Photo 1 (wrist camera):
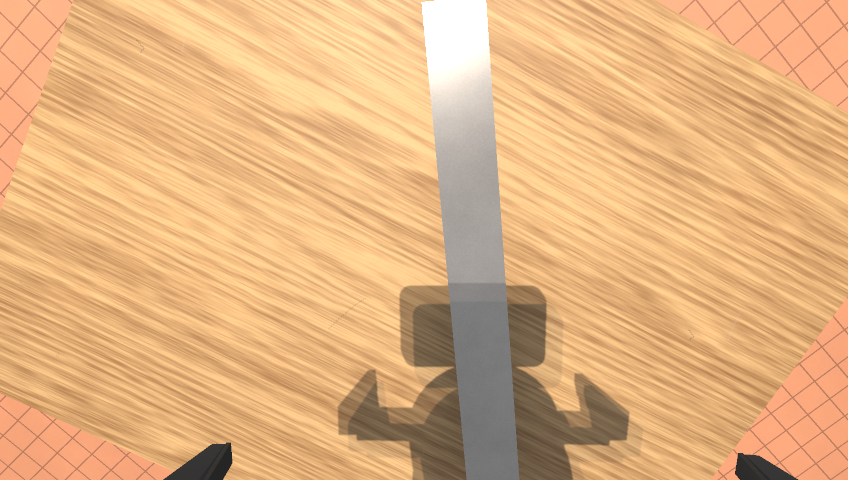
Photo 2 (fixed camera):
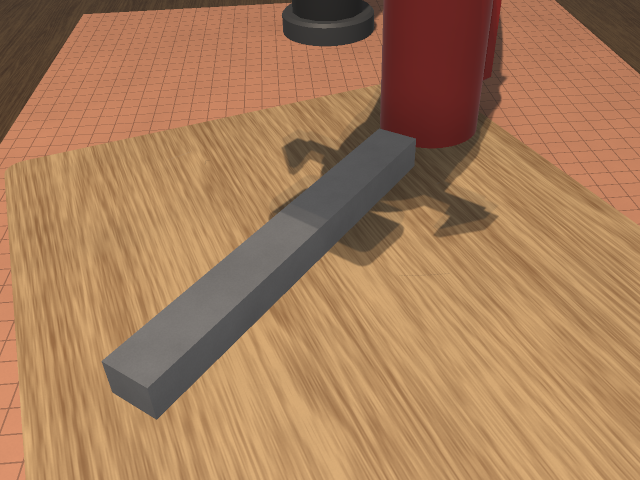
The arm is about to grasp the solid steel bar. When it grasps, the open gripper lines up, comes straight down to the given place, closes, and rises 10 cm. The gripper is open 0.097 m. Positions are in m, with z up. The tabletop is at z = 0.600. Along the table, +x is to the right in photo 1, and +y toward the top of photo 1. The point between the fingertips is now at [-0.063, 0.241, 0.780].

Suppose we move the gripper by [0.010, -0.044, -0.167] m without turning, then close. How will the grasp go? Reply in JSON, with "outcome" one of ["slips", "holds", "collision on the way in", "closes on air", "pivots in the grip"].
{"outcome": "pivots in the grip"}

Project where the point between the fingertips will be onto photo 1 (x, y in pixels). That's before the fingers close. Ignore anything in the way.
[472, 332]

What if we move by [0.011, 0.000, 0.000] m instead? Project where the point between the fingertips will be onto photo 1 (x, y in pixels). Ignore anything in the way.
[538, 458]

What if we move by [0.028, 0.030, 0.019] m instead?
[694, 359]
